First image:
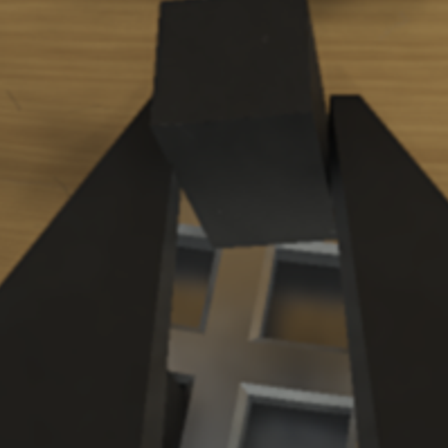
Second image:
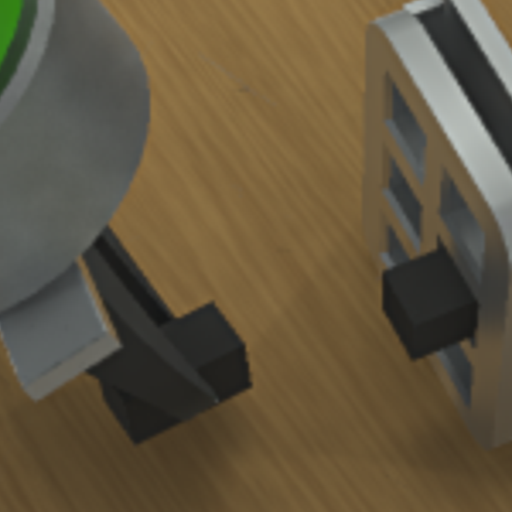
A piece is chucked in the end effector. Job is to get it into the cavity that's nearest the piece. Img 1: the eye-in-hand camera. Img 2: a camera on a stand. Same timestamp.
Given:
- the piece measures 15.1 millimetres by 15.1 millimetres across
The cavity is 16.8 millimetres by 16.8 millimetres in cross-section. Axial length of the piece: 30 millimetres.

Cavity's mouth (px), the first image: (316, 294)
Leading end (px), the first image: (274, 190)
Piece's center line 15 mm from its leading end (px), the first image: (254, 130)
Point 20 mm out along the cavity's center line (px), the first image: (314, 250)
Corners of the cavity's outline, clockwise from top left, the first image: (274, 243), (372, 255), (360, 347), (258, 334)
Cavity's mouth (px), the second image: (398, 263)
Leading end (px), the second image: (232, 344)
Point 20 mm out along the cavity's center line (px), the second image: (319, 295)
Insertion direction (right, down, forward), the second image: [0.90, -0.36, 0.24]
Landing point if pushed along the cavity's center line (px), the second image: (407, 273)
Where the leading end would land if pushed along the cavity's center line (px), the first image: (289, 301)
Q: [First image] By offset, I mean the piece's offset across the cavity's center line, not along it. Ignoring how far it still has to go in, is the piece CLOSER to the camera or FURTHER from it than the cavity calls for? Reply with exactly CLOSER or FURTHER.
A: CLOSER
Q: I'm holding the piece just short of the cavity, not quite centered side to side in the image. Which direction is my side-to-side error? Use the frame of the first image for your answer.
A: Leftward.
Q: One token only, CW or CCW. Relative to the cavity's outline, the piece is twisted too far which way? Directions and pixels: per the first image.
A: CCW
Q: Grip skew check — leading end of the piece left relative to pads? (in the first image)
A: No
